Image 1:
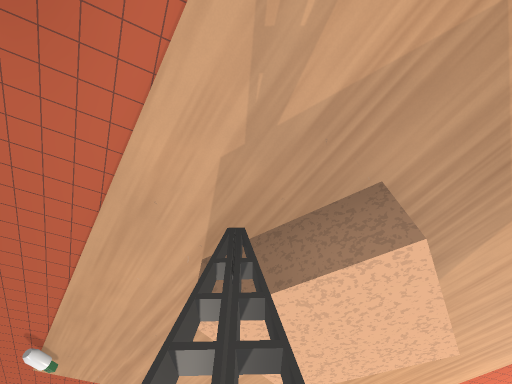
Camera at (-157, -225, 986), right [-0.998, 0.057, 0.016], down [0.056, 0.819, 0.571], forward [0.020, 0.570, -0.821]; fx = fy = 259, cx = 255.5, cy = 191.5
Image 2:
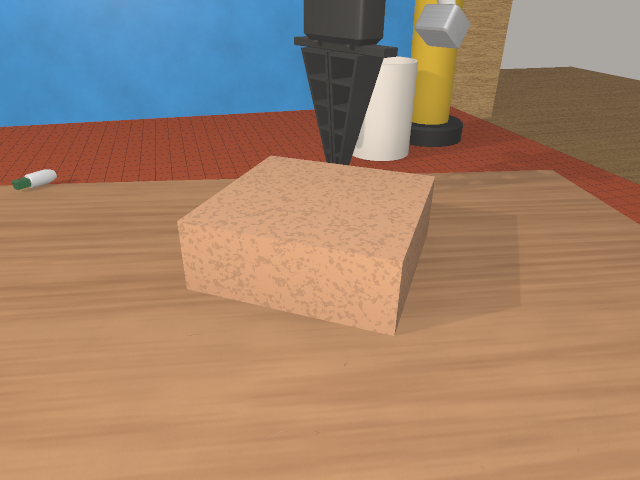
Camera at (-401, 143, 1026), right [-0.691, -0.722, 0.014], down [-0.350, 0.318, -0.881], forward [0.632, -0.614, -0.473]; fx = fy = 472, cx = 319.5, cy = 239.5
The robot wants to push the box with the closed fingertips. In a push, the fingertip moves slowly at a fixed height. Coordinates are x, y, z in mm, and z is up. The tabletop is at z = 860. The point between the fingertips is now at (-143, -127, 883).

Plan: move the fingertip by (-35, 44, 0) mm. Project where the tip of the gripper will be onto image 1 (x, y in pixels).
(297, 280)

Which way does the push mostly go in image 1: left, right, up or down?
right

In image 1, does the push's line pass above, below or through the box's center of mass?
Through it

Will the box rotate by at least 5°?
No.
